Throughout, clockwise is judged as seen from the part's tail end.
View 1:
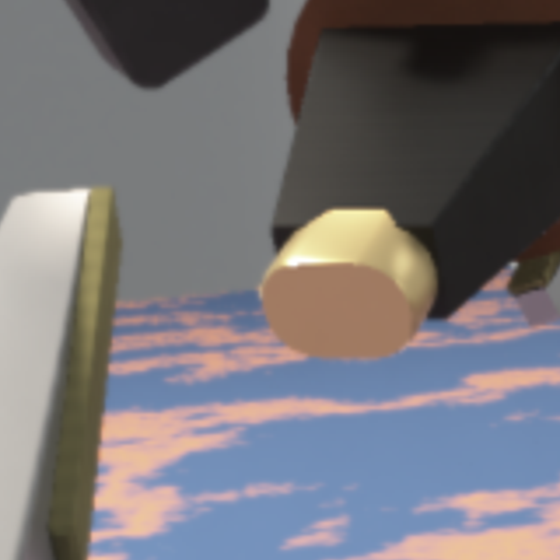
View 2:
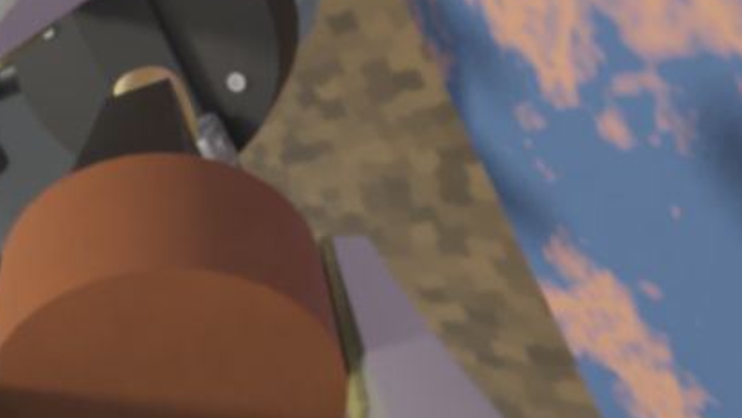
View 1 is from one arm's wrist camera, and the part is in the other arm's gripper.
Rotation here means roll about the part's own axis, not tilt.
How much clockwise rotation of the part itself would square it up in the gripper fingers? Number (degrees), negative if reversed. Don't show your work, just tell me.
19
